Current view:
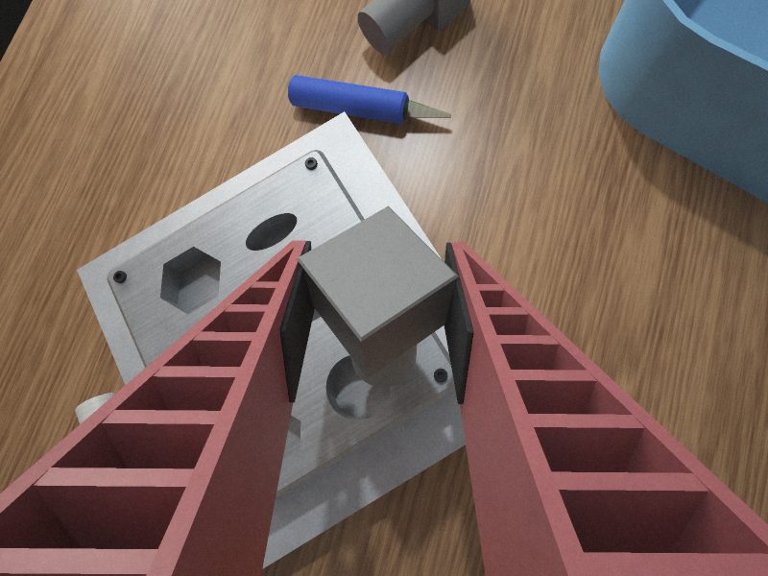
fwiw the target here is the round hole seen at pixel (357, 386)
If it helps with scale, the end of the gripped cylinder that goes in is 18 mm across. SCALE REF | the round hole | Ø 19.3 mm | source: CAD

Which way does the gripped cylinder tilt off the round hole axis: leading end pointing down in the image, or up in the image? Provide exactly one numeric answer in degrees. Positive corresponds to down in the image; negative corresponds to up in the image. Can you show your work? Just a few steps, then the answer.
Leading end at (384, 356)
30 mm back along its center line: (379, 302)
If it were straight, that would be at (369, 345)
The difference has a component of 43.8 px up in the image
At about 4.47 px/mm, that's 43.8 / 4.47 = 9.8 mm
Its back end leans asin(9.8 / 30) = 19° that way, so its leading end points down in the image
Final answer: 19
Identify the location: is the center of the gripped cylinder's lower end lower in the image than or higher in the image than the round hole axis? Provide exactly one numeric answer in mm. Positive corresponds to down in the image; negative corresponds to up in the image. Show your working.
Leading end at (384, 356), round hole at (357, 386)
Gap along the axis ≈ 10.2 mm
Pushed straight in, it lands at (387, 359)
Its miss has a component of 27.2 px up in the image
Scale that way ≈ 3.39 px/mm
Offset = 27.2 / 3.39 = 8.0 mm
Final answer: -8.0
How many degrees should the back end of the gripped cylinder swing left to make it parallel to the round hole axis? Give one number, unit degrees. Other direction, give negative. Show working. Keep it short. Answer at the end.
Leading end at (384, 356)
30 mm back along its center line: (379, 302)
If it were straight, that would be at (369, 345)
The difference has a component of 8.7 px right
At about 4.48 px/mm, that's 8.7 / 4.48 = 1.9 mm
Its back end leans asin(1.9 / 30) = 4° that way, so its leading end points left
Final answer: 4
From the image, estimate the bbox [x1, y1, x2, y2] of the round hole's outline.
[326, 354, 389, 419]
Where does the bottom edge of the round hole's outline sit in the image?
(357, 420)
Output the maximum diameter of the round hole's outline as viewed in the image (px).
66
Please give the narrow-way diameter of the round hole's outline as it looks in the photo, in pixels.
63
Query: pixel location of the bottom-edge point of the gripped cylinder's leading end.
(383, 387)
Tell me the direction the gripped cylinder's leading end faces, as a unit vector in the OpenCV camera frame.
[0.04, 0.53, 0.85]
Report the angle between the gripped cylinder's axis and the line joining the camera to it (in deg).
24
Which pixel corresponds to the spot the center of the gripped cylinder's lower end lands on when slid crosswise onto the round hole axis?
(351, 385)
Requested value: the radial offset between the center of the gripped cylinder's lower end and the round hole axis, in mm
12.1
